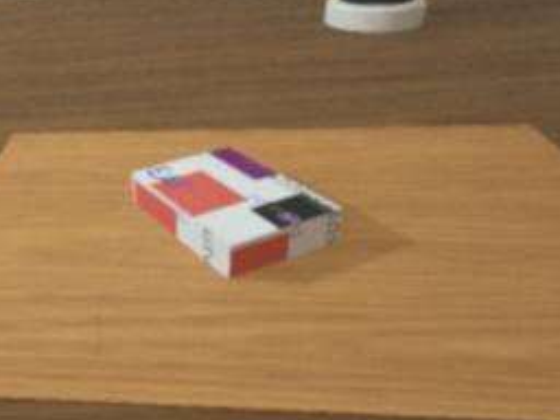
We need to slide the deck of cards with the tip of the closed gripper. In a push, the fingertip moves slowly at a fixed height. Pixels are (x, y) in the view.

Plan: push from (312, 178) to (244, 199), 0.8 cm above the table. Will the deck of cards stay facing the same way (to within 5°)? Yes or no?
Yes
